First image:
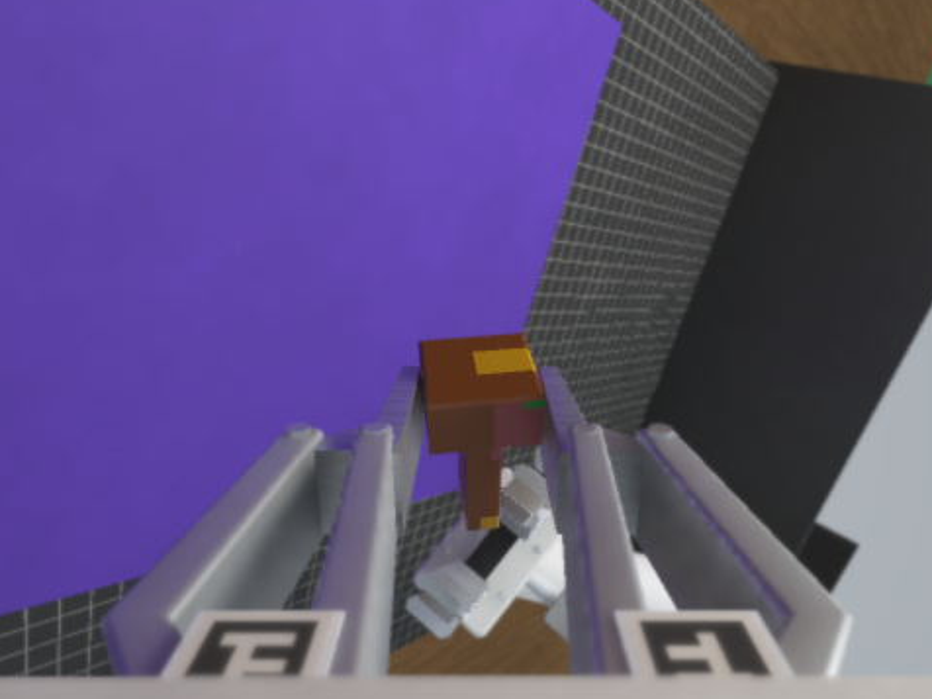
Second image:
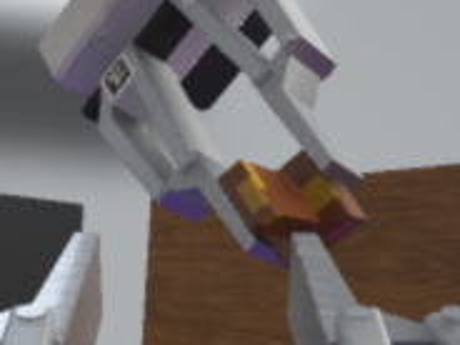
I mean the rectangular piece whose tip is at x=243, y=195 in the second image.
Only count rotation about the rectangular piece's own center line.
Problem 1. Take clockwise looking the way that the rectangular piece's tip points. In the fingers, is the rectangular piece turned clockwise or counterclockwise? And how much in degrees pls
Counterclockwise, 8.3 degrees

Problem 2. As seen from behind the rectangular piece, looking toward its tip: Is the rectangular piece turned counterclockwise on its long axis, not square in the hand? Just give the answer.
Yes

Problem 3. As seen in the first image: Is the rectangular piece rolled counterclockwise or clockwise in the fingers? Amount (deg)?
Counterclockwise, 8.3 degrees
